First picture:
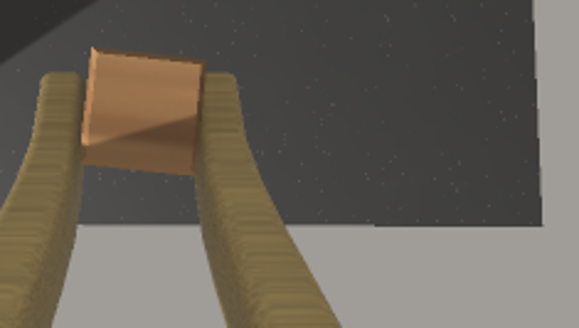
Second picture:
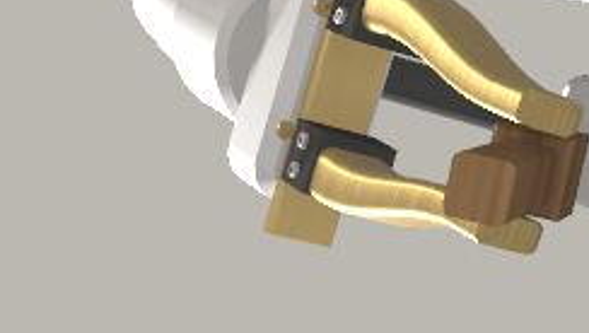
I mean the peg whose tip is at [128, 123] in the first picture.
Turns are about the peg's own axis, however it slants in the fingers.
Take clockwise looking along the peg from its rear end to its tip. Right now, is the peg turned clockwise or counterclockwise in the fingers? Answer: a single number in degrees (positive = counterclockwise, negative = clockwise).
-6
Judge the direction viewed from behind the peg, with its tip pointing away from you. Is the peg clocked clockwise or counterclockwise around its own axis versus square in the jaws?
Clockwise
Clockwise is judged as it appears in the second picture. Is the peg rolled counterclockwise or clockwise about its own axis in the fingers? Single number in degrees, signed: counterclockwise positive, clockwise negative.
6
